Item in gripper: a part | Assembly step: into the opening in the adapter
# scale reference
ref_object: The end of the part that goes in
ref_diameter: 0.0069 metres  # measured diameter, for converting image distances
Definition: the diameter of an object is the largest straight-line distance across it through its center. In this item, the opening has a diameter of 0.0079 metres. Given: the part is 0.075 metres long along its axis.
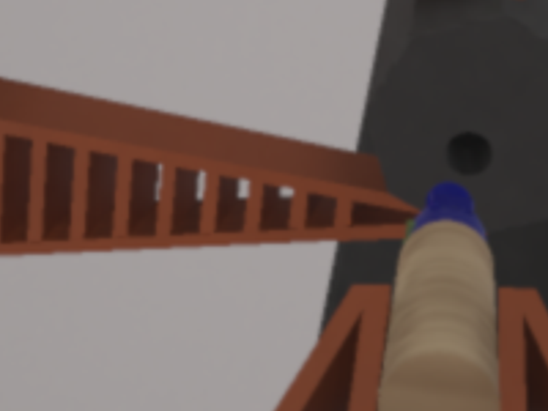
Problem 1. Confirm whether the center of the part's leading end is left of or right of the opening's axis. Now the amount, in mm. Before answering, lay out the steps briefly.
Tip at (448, 203), opening at (468, 153)
Gap along the axis ≈ 23.0 mm
Pushed straight in, it lands at (452, 140)
Its miss has a component of 17.3 px left
Scale that way ≈ 6.08 px/mm
Offset = 17.3 / 6.08 = 2.8 mm
Final answer: left, 2.8 mm

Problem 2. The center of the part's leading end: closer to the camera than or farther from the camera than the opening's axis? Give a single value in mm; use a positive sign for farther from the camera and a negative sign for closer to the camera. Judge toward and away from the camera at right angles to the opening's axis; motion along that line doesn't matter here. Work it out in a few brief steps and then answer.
Tip at (448, 203), opening at (468, 153)
Gap along the axis ≈ 23.0 mm
Pushed straight in, it lands at (452, 140)
Its miss has a component of 12.7 px closer to the camera
Scale that way ≈ 5.57 px/mm
Offset = 12.7 / 5.57 = 2.3 mm
Final answer: -2.3

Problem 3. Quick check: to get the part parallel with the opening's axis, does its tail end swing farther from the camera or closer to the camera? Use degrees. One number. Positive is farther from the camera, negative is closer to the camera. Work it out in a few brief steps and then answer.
If it were straight, the part would be seen about 27° from end-on
It's seen about 16° from end-on
Its tail end leans 27 - 16 = 11° closer to the camera, so its tip points farther from the camera
Final answer: 11

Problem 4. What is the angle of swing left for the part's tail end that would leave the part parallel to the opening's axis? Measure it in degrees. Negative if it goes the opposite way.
0

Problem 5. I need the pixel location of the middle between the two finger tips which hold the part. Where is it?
(444, 332)

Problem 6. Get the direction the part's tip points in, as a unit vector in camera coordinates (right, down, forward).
[0.04, -0.13, 0.99]

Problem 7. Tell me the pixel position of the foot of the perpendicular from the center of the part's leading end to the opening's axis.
(467, 218)

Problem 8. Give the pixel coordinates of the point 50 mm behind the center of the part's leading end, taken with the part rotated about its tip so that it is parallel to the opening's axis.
(438, 396)
